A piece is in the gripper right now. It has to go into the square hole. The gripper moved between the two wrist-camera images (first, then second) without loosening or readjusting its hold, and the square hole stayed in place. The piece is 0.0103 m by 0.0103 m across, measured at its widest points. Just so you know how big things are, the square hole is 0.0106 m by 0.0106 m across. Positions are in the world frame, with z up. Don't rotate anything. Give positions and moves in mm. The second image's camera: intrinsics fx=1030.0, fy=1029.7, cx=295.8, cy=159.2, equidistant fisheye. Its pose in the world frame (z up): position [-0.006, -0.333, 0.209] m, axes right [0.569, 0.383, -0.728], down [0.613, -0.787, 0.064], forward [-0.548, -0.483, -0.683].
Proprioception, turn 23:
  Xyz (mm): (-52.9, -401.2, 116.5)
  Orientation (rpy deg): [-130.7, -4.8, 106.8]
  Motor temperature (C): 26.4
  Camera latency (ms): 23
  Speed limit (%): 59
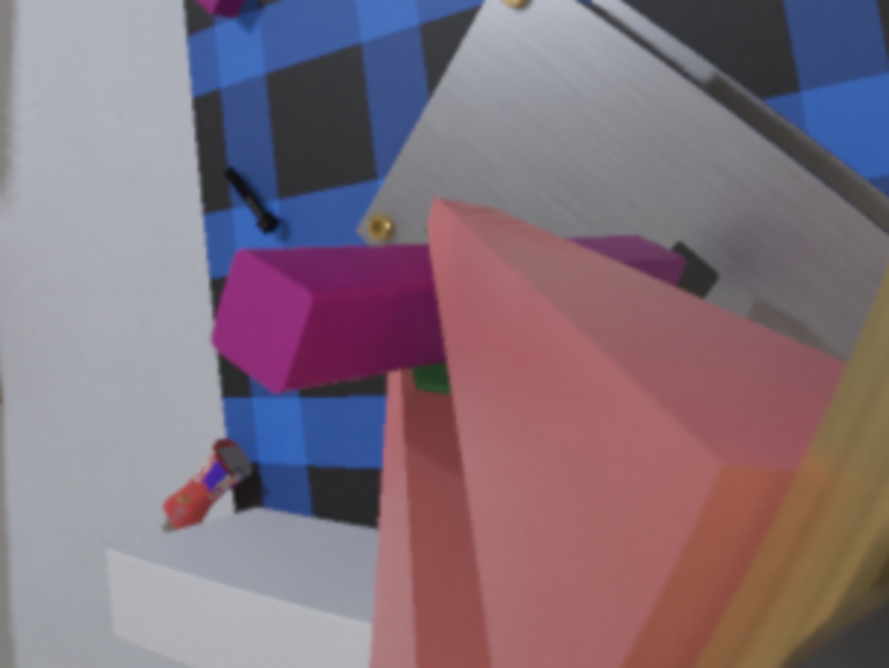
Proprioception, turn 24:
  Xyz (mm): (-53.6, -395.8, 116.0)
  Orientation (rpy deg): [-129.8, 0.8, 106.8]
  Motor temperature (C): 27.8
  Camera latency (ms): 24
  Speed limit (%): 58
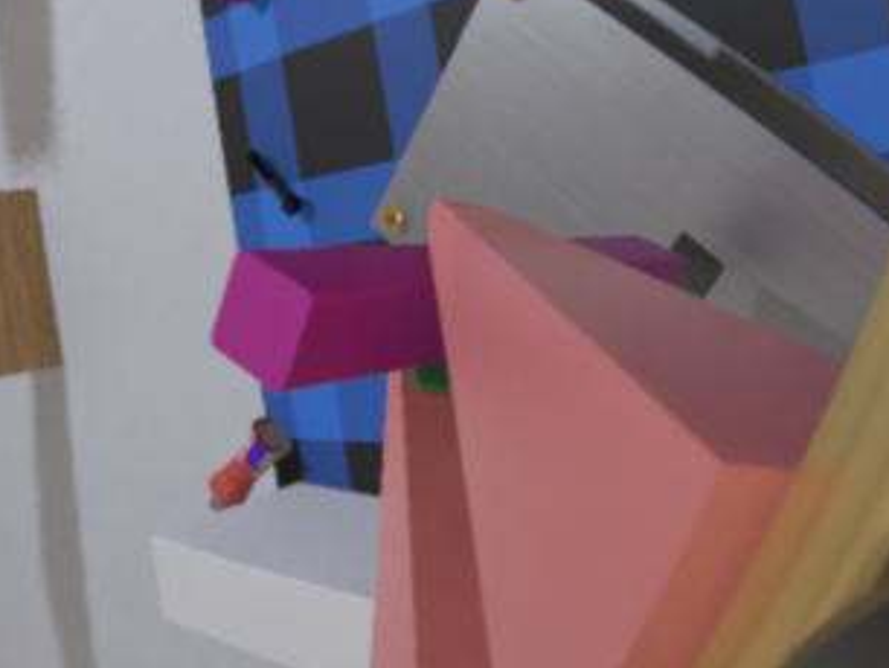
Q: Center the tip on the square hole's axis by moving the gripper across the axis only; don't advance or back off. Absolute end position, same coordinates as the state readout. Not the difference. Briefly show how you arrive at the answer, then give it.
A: Now at (-53.6, -395.8, 116.0)
Move by (0.1, -3.1, 0.0)
x: -53.6 + 0.1 = -53.5
y: -395.8 - 3.1 = -398.9
z: 116.0 + 0.0 = 116.0
=> (-53.5, -398.9, 116.0)
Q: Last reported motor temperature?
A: 27.8 C
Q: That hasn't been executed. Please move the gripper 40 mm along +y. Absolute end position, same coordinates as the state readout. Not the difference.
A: (-53.6, -355.8, 116.0)
